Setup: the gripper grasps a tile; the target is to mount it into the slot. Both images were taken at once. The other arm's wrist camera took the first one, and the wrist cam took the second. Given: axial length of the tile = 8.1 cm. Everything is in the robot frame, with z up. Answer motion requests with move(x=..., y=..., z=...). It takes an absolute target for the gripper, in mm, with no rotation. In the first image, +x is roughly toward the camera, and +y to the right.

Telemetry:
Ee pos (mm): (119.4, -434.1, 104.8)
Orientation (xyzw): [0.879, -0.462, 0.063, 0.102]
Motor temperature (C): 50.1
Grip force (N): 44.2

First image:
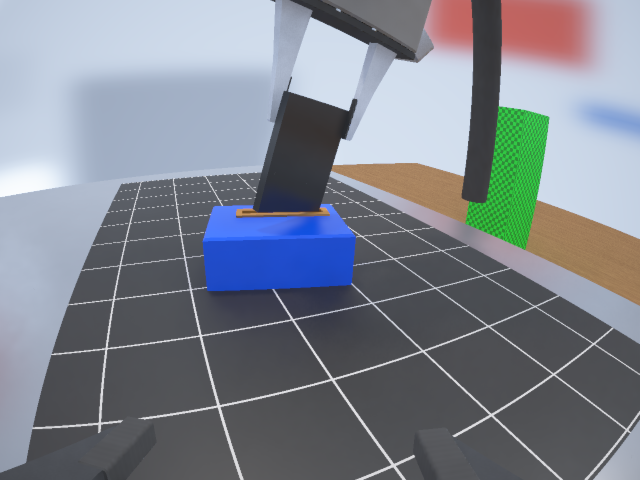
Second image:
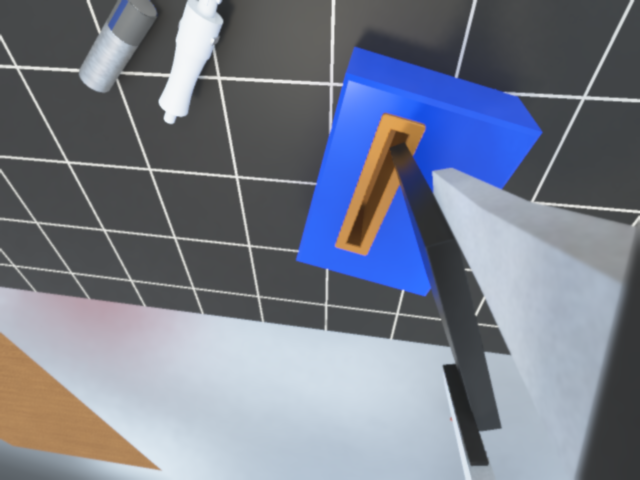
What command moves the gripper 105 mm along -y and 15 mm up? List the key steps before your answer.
Now at (119.4, -434.1, 104.8)
Move by (0.0, -105.0, 15.0)
x: 119.4 + 0.0 = 119.4
y: -434.1 - 105.0 = -539.1
z: 104.8 + 15.0 = 119.8
Answer: move(x=119.4, y=-539.1, z=119.8)

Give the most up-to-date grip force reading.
44.2 N
